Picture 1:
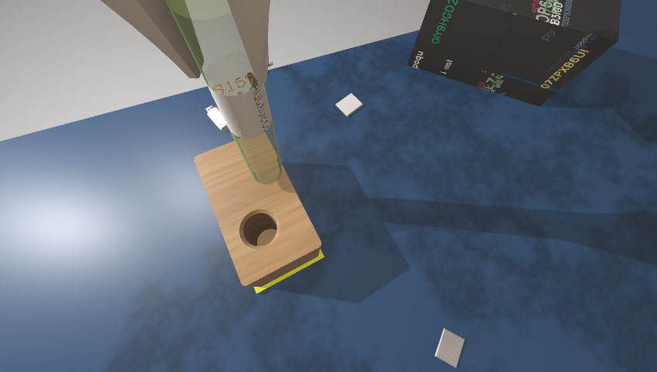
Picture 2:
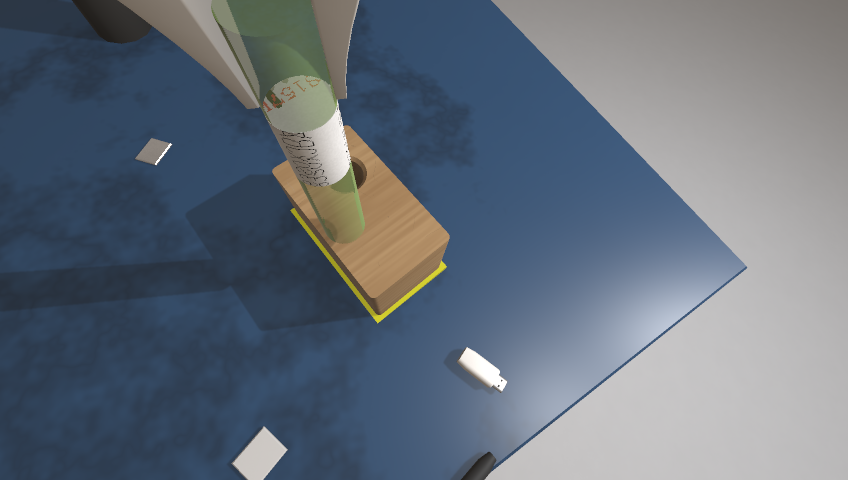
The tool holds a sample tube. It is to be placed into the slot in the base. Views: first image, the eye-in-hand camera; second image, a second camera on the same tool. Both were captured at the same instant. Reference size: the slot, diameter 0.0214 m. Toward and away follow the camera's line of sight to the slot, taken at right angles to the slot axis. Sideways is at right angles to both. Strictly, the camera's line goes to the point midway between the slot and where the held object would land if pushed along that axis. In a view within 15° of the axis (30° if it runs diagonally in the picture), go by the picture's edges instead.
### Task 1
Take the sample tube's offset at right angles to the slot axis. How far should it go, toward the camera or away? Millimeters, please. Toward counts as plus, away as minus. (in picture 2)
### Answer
-35 mm
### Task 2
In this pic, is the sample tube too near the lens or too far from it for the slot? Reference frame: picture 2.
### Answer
Too near
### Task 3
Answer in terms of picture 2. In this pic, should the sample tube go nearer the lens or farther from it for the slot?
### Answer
Farther
